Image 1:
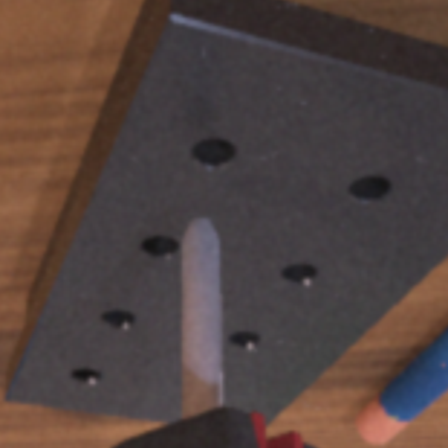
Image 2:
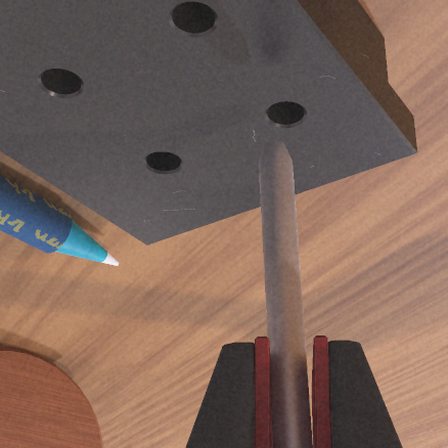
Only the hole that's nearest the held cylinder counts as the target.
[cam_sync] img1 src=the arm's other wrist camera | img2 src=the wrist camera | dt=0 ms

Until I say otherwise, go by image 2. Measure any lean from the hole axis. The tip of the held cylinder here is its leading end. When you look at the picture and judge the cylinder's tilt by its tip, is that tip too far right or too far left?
The tip is too far left.
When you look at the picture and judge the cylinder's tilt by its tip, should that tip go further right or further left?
The tip should go further right.
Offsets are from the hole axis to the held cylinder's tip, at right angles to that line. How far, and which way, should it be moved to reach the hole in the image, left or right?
2 mm right
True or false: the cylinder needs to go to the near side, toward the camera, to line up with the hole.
False
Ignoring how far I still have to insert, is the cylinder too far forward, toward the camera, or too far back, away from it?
It's too far forward.
